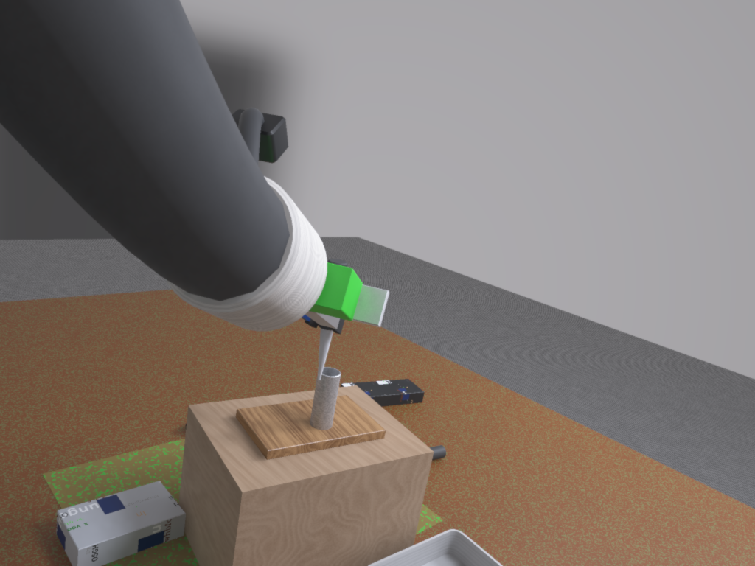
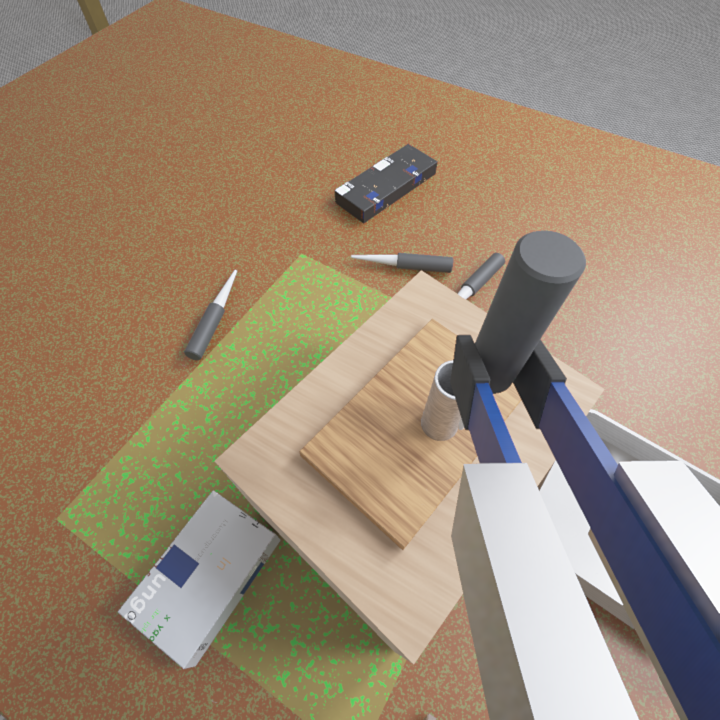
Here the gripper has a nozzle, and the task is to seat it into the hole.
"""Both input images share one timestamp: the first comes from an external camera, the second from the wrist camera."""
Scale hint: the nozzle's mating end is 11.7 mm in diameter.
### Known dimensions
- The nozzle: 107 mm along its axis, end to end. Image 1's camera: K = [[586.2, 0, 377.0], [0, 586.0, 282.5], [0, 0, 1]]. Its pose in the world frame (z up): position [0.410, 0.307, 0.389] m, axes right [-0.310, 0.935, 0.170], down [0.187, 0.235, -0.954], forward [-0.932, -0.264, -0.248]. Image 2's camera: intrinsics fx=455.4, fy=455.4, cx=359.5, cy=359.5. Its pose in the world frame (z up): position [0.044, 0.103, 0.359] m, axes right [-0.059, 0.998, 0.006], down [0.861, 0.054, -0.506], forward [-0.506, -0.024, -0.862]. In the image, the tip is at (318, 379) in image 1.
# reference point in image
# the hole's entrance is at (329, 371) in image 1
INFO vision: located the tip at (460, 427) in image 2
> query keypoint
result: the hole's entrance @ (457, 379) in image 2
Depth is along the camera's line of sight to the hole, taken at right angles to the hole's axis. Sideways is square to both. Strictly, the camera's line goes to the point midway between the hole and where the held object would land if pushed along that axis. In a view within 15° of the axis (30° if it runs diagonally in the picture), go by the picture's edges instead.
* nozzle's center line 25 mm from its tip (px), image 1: (323, 353)
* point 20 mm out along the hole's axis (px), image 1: (332, 351)
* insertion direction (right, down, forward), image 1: [-0.17, 0.95, 0.25]
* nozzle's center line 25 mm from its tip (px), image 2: (473, 403)
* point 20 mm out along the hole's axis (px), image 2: (466, 357)
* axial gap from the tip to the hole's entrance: 1.1 mm
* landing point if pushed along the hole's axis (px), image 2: (460, 428)
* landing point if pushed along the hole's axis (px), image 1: (318, 381)

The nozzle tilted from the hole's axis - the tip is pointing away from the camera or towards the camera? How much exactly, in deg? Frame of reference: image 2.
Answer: 0°

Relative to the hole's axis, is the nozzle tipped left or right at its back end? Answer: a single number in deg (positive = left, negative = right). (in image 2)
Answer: 0

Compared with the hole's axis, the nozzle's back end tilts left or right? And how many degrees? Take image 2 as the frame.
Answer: 0°

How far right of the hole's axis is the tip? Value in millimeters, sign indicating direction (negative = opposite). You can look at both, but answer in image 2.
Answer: 10.1

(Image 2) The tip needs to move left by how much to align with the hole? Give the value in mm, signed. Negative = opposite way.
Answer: 10.1

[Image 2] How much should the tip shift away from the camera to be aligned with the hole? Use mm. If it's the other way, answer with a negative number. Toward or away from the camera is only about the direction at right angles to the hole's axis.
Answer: 22.3

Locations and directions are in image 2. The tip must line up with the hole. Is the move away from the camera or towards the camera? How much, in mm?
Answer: 22.3 mm away

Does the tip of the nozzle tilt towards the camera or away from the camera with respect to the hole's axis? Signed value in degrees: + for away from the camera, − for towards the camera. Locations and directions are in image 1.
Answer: 0
